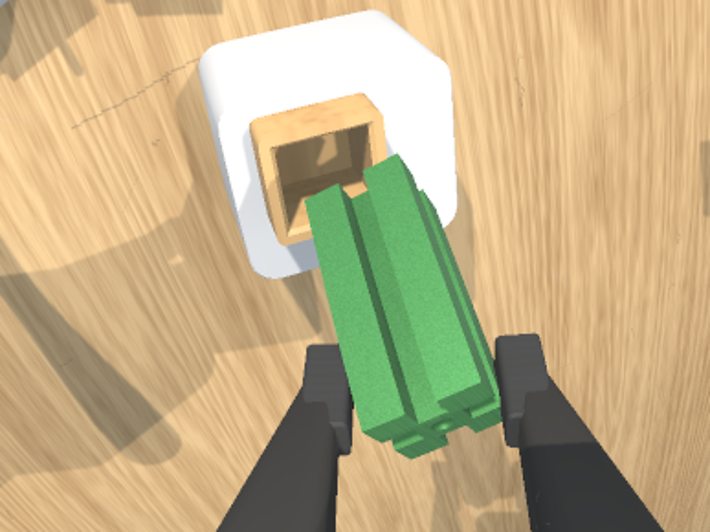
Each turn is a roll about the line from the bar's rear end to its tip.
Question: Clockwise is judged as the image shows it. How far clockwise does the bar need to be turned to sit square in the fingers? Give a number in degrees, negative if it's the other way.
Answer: 21
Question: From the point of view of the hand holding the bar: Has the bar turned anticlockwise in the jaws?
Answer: yes
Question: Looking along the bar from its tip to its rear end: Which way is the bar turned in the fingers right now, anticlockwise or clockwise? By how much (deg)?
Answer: clockwise, 21 degrees
